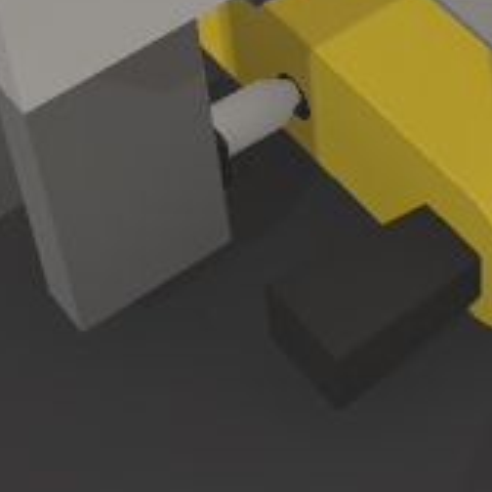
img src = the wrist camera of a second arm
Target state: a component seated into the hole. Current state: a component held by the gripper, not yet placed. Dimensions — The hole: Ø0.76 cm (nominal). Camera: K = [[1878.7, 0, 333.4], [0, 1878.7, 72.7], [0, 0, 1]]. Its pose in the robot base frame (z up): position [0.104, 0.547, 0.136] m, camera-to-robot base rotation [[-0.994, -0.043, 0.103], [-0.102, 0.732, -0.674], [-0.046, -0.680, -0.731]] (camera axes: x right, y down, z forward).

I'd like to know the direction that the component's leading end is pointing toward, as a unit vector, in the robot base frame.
[-0.73, -0.68, -0.04]
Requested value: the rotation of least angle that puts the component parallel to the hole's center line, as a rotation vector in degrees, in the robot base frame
[-1, 1, 0]
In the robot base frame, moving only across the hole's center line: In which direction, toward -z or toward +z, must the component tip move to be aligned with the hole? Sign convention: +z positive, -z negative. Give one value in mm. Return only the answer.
-1
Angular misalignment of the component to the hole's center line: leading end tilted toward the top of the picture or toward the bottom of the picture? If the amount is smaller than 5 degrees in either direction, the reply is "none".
none
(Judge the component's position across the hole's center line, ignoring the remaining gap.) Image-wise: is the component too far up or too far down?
Too far up
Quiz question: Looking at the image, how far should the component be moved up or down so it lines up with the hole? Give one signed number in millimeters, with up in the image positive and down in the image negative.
-1 mm
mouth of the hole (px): (294, 96)
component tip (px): (292, 90)
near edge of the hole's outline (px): (302, 91)
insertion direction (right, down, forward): [0.80, -0.47, 0.38]
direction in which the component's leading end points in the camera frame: [0.80, -0.44, 0.41]
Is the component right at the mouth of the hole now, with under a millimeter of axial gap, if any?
yes
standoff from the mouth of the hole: 0 mm
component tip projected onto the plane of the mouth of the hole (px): (293, 90)
